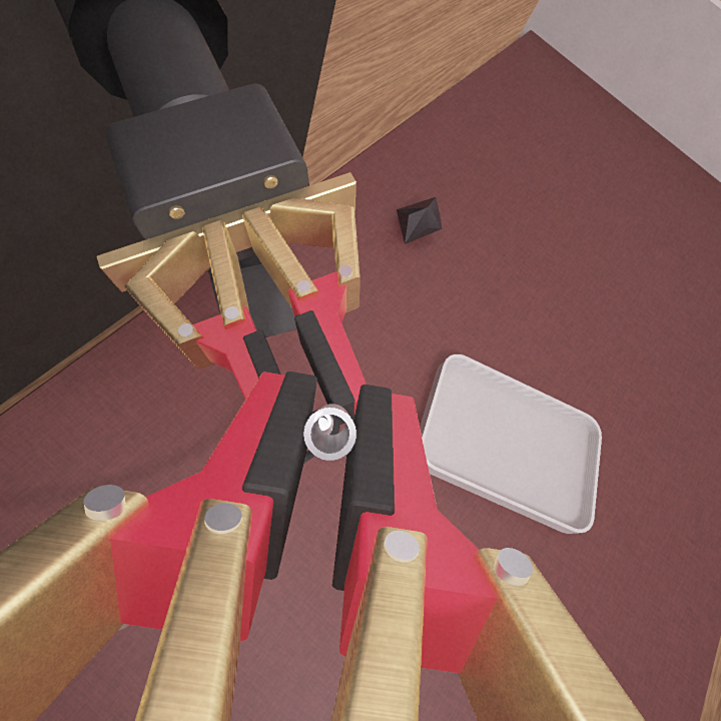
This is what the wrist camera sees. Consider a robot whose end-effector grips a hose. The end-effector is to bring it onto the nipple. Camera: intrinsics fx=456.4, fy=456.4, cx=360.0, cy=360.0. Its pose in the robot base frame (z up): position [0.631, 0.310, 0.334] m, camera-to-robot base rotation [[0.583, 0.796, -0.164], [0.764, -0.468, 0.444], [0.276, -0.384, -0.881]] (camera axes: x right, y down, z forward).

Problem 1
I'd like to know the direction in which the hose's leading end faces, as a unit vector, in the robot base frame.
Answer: [-0.13, 0.37, -0.92]

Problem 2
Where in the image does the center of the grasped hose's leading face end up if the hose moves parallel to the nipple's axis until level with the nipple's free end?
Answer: (331,425)

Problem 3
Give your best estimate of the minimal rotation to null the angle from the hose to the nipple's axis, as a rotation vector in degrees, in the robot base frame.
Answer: [-7, -7, -2]

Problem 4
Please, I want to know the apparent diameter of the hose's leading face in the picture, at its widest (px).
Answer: 36 px

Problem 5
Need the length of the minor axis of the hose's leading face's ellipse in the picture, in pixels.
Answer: 35 px

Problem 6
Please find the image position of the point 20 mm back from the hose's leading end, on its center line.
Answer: (331,426)

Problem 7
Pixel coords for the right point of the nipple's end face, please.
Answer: (331,421)

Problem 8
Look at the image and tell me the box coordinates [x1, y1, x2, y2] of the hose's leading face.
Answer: [314, 403, 349, 439]

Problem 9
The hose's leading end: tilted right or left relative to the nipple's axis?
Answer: right

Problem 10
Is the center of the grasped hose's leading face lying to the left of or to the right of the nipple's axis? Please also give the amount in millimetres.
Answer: right, 2.7 mm

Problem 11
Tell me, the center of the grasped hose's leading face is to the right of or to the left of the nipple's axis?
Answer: right

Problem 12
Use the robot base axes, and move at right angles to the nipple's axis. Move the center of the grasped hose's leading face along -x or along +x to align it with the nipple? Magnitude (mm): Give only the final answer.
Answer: -x, 2.5 mm

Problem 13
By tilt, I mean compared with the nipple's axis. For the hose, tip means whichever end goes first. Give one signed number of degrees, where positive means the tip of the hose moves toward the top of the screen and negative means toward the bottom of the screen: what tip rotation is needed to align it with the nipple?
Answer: -10.6

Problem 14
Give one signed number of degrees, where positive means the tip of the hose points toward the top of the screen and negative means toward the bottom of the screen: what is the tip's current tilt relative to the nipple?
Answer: 10.6

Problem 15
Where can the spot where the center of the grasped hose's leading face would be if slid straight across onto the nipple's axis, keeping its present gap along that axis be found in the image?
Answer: (322,417)

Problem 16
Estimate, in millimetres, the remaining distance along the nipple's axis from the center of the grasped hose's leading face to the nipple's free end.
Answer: Hard to tell from nearly end-on: probably 5 to 18 mm. A look from the side would settle it.

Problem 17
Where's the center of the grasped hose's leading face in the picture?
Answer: (332,421)

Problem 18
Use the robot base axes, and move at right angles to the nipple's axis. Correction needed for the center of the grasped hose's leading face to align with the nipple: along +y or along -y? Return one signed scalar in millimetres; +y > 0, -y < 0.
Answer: -1.5

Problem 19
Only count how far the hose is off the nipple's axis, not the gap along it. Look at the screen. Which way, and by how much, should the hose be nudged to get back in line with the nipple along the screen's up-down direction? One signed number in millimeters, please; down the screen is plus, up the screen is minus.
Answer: -1.1 mm

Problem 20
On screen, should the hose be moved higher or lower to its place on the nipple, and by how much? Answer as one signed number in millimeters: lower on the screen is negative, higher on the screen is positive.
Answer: +1.1 mm

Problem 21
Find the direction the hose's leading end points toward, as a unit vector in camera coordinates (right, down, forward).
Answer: [-0.05, 0.08, 1.00]

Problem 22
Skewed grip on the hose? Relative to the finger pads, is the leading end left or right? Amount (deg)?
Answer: 0.0 deg

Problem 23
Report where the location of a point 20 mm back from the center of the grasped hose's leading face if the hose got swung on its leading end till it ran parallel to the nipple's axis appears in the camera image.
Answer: (334,409)

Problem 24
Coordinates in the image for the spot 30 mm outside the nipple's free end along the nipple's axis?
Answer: (322,402)

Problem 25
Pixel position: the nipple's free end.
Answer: (322,421)

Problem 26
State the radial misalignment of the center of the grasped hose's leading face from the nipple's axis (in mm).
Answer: 2.9 mm
